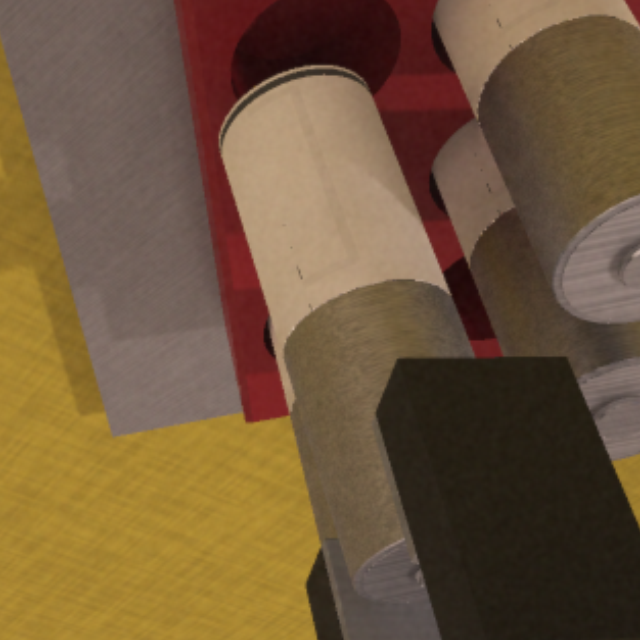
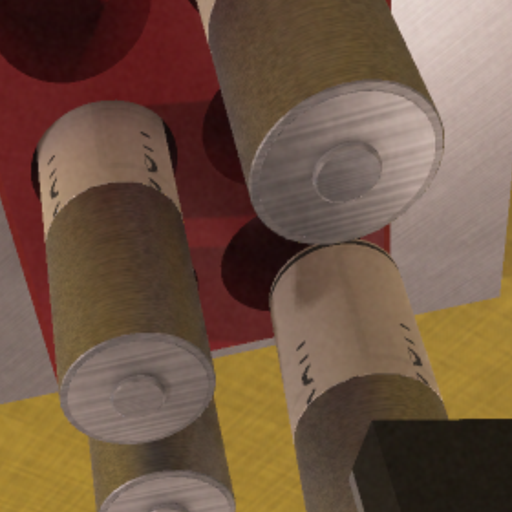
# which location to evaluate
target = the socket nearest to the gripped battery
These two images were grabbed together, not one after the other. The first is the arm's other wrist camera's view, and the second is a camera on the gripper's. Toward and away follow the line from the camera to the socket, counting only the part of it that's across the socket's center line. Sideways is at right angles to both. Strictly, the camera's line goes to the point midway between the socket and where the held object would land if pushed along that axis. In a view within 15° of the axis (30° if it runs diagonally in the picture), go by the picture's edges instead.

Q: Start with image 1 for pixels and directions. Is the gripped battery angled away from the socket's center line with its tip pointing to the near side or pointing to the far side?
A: Near side
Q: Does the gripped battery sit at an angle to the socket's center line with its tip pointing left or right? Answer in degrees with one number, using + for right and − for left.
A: -2
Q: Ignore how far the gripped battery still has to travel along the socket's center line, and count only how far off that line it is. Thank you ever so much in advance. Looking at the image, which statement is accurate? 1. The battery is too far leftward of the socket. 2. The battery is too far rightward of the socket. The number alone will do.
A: 1
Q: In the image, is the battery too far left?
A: Yes
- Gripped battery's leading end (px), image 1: (293, 122)
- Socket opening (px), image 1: (314, 59)
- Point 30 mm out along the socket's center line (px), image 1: (358, 193)
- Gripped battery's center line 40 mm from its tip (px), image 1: (374, 352)
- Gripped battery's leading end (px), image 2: (333, 293)
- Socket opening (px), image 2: (289, 258)
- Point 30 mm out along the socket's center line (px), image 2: (324, 379)
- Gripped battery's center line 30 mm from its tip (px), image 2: (361, 402)
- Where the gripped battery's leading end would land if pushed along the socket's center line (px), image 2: (319, 248)
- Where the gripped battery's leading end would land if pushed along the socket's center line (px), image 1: (279, 72)
